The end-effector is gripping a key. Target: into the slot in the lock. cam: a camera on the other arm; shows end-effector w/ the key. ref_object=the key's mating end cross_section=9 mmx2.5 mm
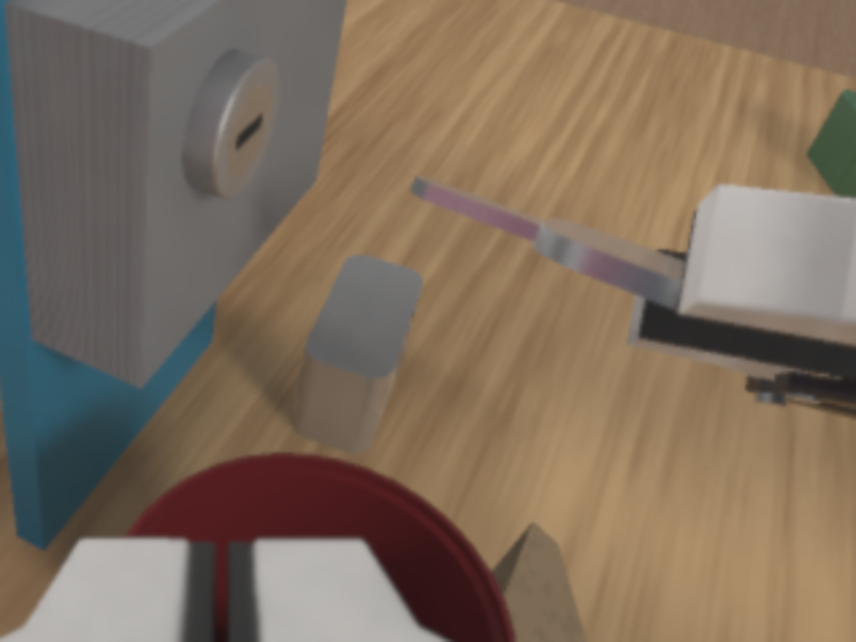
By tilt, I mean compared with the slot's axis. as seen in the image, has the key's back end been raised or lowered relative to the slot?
it's been lowered.

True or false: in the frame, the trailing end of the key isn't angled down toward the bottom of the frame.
False

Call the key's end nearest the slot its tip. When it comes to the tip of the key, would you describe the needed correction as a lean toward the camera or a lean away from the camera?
Toward

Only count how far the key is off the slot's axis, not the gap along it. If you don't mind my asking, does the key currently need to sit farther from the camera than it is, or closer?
closer

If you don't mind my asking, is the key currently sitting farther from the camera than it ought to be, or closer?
farther
